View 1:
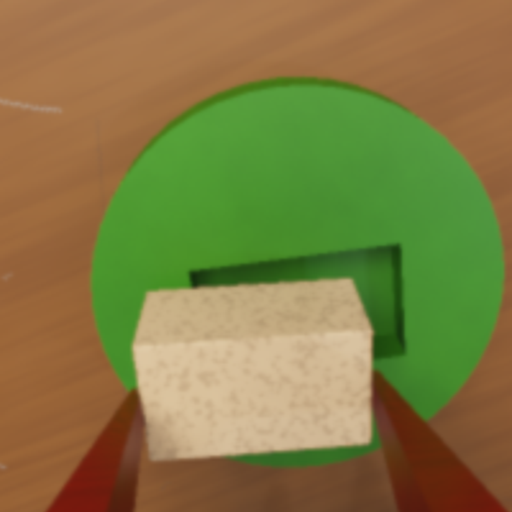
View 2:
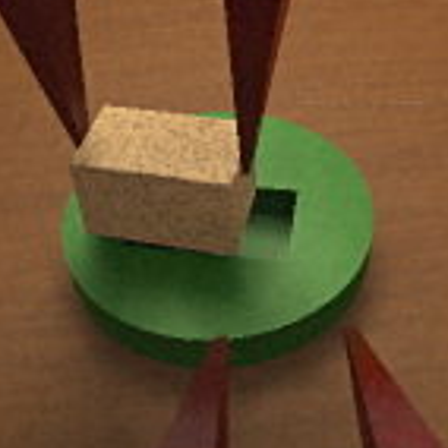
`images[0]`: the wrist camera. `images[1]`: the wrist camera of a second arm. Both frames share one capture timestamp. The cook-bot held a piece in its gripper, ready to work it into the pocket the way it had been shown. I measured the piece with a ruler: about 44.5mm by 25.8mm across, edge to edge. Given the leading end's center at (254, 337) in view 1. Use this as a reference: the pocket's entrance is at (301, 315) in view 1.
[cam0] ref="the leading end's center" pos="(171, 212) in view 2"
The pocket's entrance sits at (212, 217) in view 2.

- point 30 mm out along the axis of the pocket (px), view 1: (315, 381)
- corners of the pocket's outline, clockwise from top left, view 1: (188, 270), (401, 243), (405, 355), (209, 382)
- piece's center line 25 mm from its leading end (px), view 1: (257, 393)
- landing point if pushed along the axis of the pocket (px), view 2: (172, 219)

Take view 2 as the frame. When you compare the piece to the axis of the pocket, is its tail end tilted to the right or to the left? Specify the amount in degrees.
right, 0.2°
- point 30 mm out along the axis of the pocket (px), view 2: (206, 138)
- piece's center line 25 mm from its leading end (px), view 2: (163, 147)

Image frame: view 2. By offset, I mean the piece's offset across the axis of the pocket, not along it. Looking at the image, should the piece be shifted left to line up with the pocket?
No

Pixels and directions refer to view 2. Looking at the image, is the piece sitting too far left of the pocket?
Yes

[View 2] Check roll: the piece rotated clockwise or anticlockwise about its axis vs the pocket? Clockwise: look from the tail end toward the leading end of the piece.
clockwise

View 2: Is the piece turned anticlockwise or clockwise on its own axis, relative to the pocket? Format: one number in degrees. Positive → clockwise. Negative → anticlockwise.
4.2
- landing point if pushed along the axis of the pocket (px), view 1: (253, 331)
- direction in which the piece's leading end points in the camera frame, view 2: [-0.07, 0.63, 0.77]
